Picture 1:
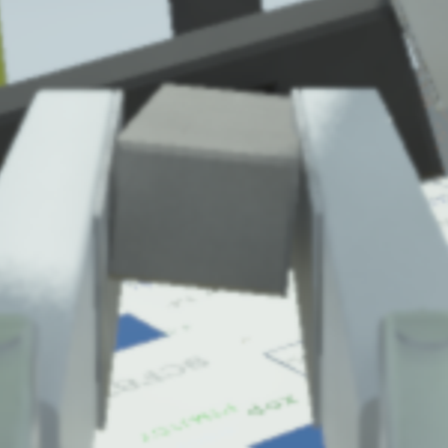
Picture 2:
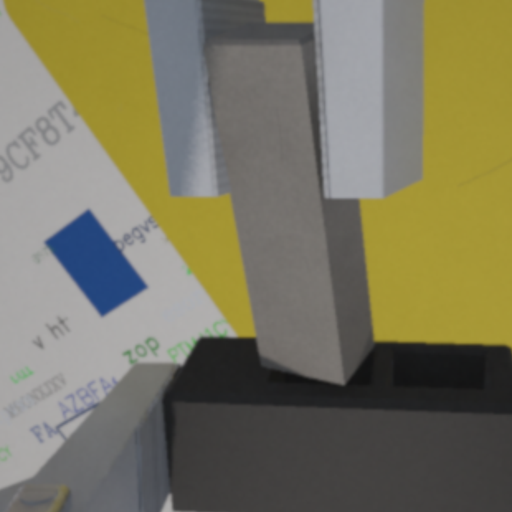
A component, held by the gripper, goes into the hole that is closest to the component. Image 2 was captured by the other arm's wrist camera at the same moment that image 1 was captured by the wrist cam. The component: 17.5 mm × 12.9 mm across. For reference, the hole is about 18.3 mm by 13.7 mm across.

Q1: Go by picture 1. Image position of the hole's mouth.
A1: [224, 152]
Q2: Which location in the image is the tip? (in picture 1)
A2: [223, 138]
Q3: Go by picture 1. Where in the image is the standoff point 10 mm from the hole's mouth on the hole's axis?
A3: [218, 173]
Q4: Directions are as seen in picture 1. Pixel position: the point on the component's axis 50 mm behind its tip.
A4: [206, 199]
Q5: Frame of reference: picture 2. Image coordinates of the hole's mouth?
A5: [325, 363]
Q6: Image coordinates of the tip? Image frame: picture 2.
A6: [319, 358]
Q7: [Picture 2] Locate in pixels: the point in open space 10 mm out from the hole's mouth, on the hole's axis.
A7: [324, 316]
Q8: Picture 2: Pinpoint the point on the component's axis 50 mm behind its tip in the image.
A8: [282, 102]
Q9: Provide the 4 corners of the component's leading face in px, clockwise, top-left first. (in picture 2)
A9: [297, 335], [370, 349], [343, 384], [267, 367]
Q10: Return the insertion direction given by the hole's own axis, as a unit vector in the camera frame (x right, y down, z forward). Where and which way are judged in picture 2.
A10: [0.01, 0.94, 0.33]
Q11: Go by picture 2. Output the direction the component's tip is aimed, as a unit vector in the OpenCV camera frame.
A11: [0.10, 0.89, 0.44]
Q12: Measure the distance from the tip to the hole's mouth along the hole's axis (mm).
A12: 2.4 mm
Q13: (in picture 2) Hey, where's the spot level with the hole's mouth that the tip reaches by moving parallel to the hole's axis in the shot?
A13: [319, 369]
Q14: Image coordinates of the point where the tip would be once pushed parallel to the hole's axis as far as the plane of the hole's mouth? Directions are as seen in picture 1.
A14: [224, 133]
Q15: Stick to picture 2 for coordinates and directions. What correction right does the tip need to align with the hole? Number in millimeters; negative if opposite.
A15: +1.2
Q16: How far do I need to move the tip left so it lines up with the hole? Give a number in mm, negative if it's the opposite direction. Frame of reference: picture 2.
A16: -1.2
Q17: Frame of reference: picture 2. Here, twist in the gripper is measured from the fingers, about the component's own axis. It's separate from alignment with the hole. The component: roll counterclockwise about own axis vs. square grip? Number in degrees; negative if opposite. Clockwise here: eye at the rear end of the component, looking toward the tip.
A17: -6
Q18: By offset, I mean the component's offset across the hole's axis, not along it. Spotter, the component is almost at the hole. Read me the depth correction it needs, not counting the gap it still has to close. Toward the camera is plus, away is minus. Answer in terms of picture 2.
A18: -2.4 mm
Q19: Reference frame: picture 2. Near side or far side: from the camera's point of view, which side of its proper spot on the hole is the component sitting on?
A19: Near side
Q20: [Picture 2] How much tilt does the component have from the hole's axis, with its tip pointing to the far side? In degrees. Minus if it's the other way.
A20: +6
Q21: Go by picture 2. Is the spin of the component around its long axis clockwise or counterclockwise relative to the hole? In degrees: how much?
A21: clockwise, 22°
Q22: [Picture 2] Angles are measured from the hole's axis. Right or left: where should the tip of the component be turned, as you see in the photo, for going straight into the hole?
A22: left
